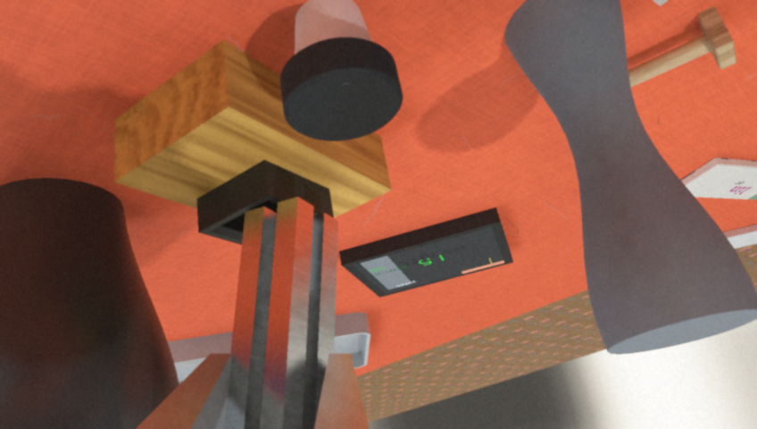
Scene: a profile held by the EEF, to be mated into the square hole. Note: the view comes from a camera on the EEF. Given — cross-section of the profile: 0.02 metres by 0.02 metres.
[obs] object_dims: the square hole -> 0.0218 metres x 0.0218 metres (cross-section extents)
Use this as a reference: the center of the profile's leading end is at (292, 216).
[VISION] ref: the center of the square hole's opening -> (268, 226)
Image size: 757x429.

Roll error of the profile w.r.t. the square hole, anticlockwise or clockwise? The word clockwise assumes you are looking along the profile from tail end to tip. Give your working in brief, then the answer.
Across its tip, its midline runs from (267, 223) to (319, 209)
Matched to the square hole, that would run from (269, 224) to (317, 208)
So it's rolled about 4° clockwise
Final answer: Clockwise
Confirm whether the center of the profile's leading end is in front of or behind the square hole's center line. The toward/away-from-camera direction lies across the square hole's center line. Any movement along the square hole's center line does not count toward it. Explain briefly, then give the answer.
Tip at (292, 216), square hole at (268, 226)
Gap along the axis ≈ 3.2 mm
Pushed straight in, it lands at (291, 207)
Its miss has a component of 16.5 px toward the viewer
Scale that way ≈ 1.39 px/mm
Offset = 16.5 / 1.39 = 11.9 mm
Final answer: In front
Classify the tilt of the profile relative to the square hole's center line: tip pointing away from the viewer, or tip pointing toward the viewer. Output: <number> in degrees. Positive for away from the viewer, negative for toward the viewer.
-2
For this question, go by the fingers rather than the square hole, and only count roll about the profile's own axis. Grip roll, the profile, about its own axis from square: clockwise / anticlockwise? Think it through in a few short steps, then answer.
Across its tip, its midline runs from (267, 223) to (319, 209)
Square in the fingers, that would run from (259, 216) to (325, 216)
So it's rolled about 31° anticlockwise
Final answer: Anticlockwise
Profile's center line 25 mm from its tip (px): (287, 296)
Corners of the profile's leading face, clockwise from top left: (245, 212), (297, 196), (338, 221), (288, 234)
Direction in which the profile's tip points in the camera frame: [0.00, -0.91, 0.42]
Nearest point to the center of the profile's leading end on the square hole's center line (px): (269, 235)
